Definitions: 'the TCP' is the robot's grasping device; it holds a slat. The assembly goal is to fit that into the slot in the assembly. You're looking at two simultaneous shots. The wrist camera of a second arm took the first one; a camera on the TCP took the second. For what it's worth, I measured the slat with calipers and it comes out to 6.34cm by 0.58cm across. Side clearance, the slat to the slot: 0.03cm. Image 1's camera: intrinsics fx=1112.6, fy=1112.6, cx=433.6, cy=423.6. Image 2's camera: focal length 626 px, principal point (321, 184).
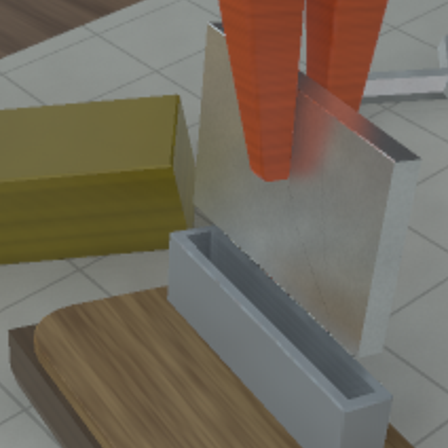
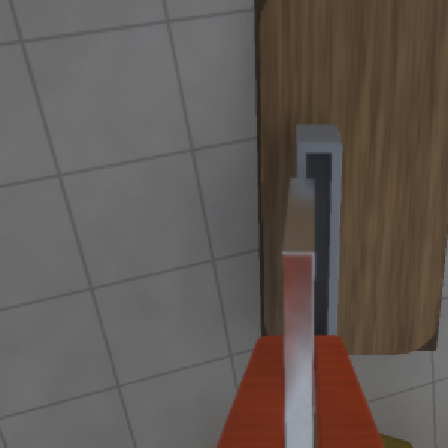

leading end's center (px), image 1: (280, 273)
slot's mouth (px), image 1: (273, 308)
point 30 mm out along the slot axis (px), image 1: (288, 171)
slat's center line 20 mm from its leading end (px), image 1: (292, 183)
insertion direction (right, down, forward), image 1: [-0.18, 0.78, 0.60]
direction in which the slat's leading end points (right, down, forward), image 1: [-0.20, 0.79, 0.58]
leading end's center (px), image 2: (302, 293)
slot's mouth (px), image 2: (317, 269)
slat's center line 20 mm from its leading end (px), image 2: (300, 338)
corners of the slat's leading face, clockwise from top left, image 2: (290, 177), (314, 177), (313, 394), (292, 394)
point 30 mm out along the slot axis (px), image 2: (320, 335)
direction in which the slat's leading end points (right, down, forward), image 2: [-0.01, -0.35, 0.94]
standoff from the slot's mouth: 4.9 mm
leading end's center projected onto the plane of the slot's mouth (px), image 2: (302, 283)
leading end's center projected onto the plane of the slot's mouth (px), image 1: (278, 293)

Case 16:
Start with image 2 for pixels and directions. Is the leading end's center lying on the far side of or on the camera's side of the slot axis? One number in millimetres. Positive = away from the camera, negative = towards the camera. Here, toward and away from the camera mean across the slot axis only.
4.2

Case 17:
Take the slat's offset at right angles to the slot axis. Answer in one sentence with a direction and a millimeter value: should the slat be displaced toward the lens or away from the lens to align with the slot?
It should be displaced 4.2 mm toward the lens.

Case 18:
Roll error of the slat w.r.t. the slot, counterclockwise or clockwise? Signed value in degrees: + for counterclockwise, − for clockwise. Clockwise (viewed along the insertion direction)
0.4

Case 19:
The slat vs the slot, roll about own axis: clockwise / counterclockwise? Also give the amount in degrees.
0.4° counterclockwise

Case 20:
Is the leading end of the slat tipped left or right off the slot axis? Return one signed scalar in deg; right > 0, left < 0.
1.5

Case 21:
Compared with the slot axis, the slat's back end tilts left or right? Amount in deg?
1.5° left

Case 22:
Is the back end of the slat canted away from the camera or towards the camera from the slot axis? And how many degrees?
0.1° towards
